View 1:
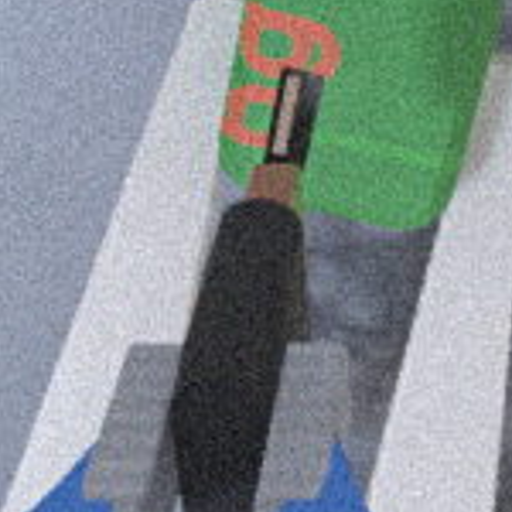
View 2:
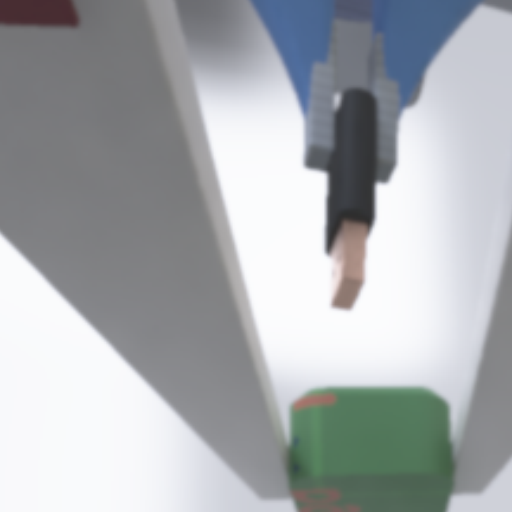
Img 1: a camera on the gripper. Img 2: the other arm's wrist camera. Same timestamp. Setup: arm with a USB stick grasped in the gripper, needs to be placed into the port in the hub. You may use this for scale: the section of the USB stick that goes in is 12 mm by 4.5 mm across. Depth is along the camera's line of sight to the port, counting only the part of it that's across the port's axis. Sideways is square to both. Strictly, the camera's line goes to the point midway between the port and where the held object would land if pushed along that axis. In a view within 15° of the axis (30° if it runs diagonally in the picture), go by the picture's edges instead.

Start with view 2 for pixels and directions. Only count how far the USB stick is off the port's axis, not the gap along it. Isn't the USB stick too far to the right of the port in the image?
Yes
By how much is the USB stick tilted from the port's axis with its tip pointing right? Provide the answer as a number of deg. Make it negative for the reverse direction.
-3
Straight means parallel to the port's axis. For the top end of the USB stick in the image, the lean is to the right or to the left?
right
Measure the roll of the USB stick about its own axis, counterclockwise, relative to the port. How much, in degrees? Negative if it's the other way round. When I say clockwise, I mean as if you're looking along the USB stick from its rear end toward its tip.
14
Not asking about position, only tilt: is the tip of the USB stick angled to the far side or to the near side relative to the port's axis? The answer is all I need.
Far side
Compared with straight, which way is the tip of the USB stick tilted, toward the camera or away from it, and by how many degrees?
Away from the camera, 2°
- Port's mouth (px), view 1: (293, 120)
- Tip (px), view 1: (281, 217)
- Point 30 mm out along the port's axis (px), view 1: (246, 248)
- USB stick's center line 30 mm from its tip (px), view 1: (240, 402)
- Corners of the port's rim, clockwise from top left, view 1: (282, 65), (325, 75), (303, 174), (261, 164)
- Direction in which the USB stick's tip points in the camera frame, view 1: [-0.02, -0.48, 0.88]
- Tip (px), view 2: (347, 296)
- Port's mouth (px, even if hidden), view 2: (337, 408)
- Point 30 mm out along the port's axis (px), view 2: (335, 260)
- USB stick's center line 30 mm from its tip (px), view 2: (351, 157)
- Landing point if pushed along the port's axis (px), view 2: (349, 408)
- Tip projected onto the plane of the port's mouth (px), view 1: (311, 125)
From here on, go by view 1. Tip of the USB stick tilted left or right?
Left
